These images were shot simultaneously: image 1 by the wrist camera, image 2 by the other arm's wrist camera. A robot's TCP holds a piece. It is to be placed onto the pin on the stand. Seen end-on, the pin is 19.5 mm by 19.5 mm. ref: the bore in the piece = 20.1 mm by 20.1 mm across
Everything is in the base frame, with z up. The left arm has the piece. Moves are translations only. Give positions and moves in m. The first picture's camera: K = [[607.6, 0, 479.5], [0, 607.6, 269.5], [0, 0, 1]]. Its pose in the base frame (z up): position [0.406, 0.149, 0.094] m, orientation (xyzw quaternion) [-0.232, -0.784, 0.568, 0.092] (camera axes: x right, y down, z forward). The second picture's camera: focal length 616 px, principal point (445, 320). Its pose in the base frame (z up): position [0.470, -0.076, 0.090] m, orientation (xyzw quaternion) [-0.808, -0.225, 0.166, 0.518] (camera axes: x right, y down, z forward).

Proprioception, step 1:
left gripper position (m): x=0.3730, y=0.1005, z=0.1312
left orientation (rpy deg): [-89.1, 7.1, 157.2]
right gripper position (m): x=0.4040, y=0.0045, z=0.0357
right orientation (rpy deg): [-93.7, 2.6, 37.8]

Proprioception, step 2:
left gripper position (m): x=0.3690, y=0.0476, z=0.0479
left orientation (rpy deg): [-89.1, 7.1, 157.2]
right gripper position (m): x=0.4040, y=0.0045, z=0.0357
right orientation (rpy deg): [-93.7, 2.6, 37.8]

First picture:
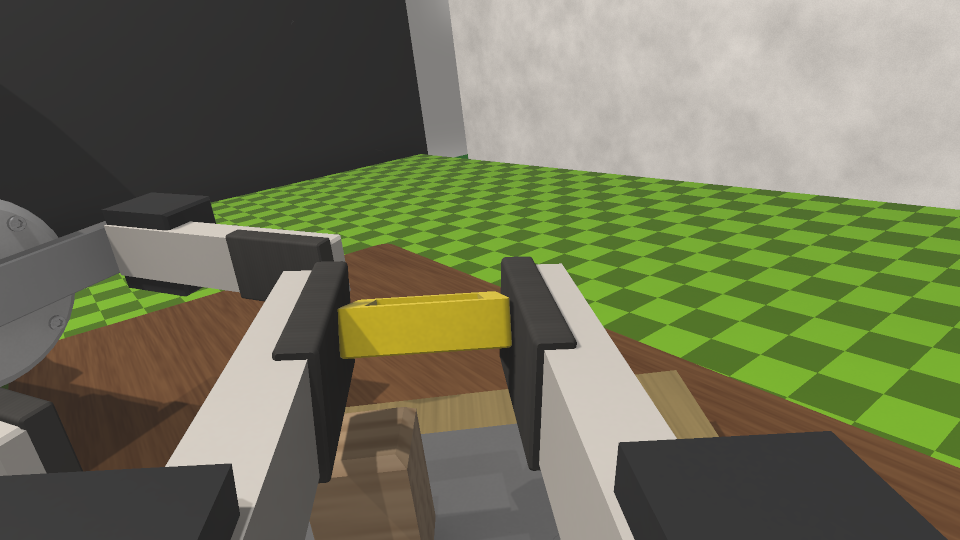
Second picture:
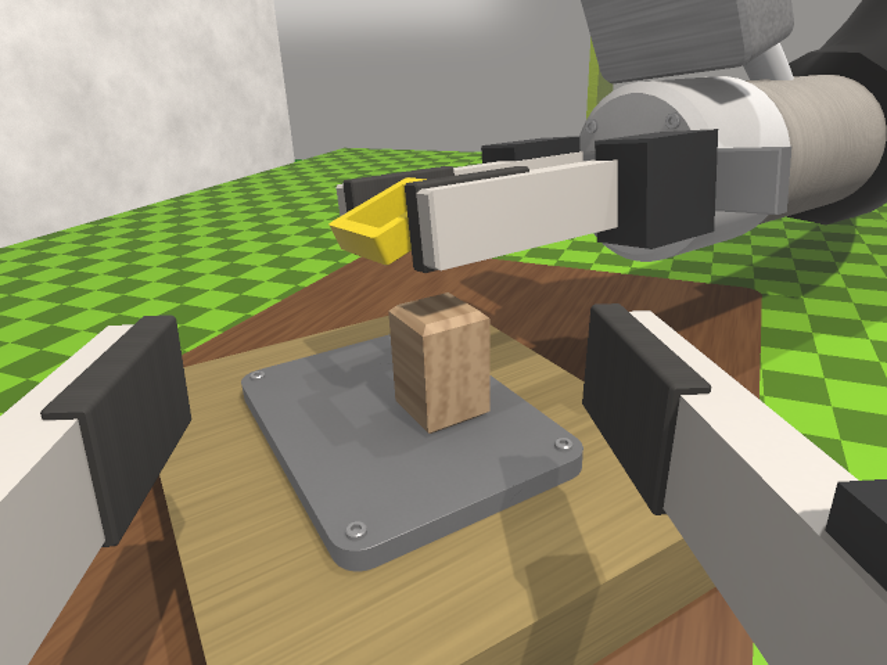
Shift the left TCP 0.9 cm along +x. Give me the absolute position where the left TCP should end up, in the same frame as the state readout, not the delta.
x=0.3780, y=0.0476, z=0.0479
